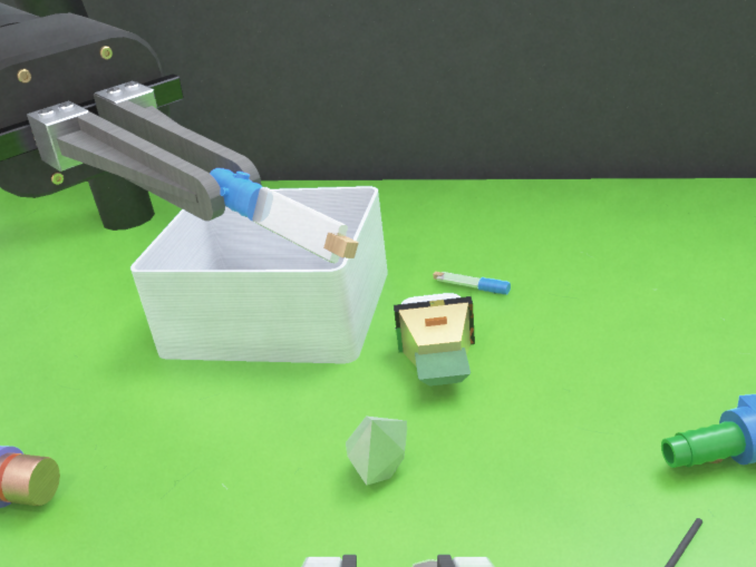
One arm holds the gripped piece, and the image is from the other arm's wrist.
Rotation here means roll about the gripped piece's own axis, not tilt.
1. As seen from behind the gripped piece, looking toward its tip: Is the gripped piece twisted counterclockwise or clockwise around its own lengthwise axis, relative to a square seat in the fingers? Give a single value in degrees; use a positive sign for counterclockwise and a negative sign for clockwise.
27.5

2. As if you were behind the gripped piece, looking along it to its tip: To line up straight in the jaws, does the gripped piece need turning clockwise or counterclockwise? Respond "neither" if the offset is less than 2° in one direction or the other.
clockwise
